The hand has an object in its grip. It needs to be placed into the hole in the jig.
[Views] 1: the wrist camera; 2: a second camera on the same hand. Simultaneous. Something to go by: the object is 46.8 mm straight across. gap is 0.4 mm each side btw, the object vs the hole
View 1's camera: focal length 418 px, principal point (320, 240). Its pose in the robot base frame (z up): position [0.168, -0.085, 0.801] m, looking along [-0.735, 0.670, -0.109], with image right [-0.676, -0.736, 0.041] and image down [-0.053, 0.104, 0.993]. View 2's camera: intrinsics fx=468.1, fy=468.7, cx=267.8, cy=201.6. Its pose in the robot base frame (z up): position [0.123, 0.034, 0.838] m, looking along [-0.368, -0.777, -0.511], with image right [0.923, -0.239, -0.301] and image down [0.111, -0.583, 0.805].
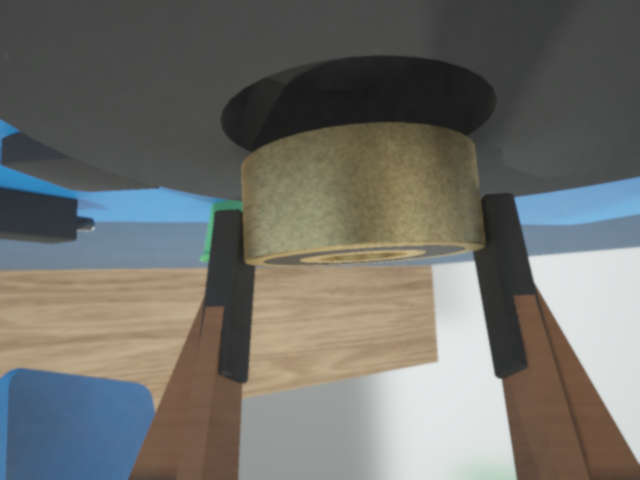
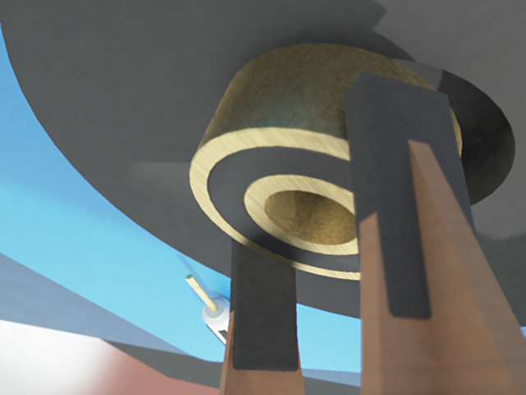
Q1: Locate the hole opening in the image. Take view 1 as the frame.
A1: (355, 127)

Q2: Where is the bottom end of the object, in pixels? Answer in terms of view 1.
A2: (355, 167)

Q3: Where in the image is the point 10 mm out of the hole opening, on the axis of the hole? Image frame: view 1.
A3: (357, 181)

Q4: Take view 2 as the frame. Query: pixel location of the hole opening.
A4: (386, 152)

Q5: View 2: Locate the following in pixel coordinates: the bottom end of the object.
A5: (334, 141)

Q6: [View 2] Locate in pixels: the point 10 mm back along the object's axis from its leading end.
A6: (322, 181)

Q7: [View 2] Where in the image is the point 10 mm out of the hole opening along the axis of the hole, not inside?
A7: (377, 190)

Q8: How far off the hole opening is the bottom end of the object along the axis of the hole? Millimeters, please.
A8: 4 mm

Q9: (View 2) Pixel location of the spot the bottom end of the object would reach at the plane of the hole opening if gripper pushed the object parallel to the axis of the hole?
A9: (339, 125)

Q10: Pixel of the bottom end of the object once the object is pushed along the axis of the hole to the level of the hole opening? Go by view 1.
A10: (354, 147)

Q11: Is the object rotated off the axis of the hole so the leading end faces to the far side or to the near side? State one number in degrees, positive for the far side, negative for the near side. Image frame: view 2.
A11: -1

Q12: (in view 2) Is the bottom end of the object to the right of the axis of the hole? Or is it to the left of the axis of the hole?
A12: Left

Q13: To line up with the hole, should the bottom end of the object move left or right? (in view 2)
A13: Right

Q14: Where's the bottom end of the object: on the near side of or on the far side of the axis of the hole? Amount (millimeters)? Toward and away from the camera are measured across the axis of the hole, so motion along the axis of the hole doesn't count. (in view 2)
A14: 5 mm to the near side

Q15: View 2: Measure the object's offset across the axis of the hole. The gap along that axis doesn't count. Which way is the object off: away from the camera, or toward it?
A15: toward
